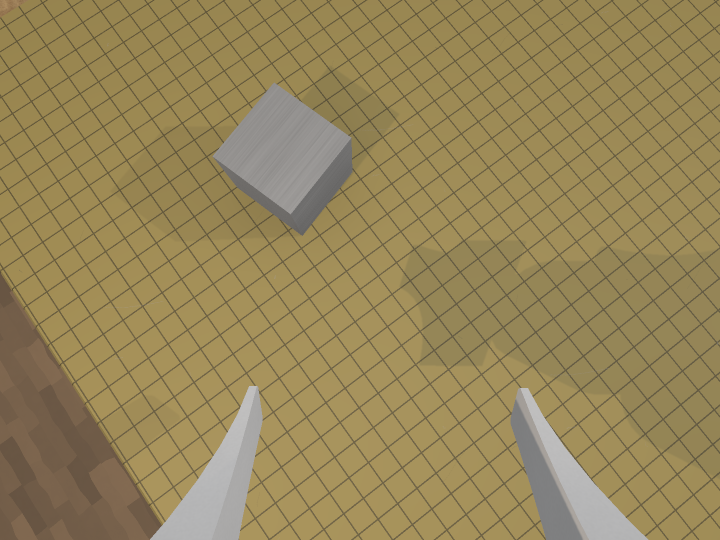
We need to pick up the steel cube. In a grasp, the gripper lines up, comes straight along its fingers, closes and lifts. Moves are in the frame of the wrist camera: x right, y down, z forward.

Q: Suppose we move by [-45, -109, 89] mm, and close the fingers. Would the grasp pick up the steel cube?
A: Yes
